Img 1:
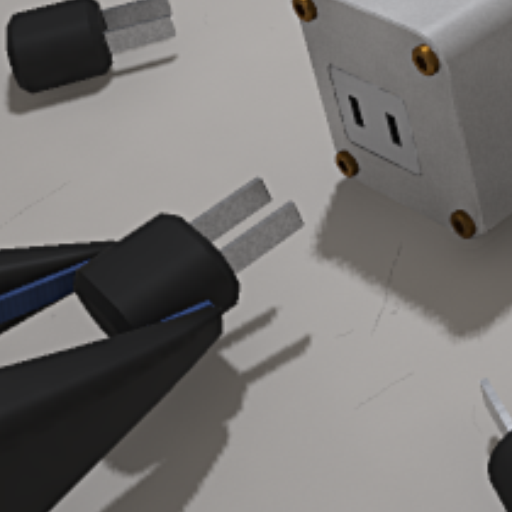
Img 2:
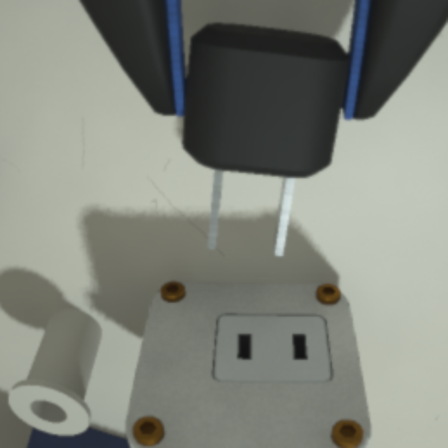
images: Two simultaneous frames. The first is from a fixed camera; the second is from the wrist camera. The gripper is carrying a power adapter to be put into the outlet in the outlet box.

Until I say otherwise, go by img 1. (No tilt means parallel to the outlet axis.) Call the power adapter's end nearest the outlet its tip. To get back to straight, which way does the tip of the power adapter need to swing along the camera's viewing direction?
Away from the camera
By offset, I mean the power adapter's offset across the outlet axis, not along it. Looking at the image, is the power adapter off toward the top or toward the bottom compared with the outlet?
It's off toward the bottom of the image.
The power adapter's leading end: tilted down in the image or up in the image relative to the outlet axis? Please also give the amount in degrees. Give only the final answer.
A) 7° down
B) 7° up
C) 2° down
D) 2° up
D
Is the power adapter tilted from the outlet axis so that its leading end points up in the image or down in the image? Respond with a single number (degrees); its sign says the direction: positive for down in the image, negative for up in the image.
-2
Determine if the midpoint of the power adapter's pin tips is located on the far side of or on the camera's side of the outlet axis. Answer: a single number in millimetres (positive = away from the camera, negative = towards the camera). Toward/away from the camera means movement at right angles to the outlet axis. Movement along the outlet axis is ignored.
-5.1
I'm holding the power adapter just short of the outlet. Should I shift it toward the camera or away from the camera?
I should shift it away from the camera.
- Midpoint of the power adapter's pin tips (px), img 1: (281, 199)
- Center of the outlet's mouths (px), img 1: (374, 120)
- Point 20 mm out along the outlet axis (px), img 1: (301, 167)
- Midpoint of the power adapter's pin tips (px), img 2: (245, 245)
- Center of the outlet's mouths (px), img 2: (272, 346)
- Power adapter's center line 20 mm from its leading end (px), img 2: (257, 148)
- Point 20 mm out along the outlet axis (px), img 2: (275, 281)
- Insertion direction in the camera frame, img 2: [-0.03, 0.83, 0.56]
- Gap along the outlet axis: 29.5 mm
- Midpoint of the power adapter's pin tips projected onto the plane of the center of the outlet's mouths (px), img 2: (245, 347)
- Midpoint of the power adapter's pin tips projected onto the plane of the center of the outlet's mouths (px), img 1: (392, 128)
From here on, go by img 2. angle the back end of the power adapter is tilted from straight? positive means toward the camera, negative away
-7°
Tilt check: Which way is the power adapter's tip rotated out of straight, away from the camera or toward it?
The tip is rotated 7° toward the camera.
